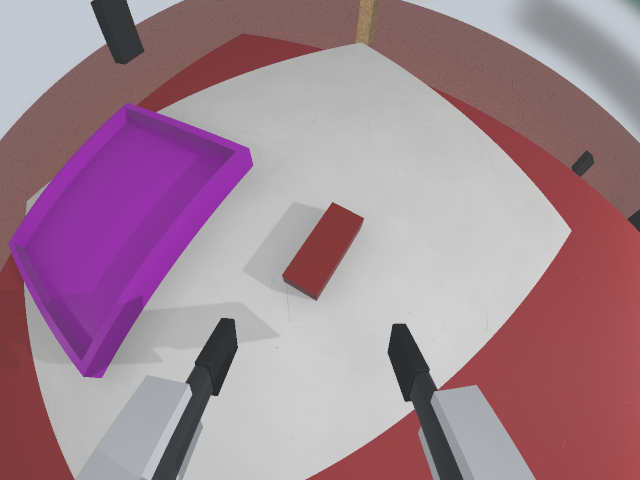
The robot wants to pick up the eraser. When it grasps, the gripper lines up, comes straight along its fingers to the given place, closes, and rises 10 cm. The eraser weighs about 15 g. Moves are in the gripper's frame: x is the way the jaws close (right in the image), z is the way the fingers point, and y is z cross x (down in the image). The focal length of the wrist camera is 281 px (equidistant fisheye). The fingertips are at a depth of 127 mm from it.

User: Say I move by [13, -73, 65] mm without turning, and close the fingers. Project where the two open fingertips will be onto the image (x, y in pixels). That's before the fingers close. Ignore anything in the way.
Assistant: [280, 175] and [396, 180]

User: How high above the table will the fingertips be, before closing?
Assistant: 32 mm

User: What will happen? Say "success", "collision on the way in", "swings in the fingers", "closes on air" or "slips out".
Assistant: closes on air

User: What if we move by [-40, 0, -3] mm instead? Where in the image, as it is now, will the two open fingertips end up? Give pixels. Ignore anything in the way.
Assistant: [162, 327] and [306, 342]
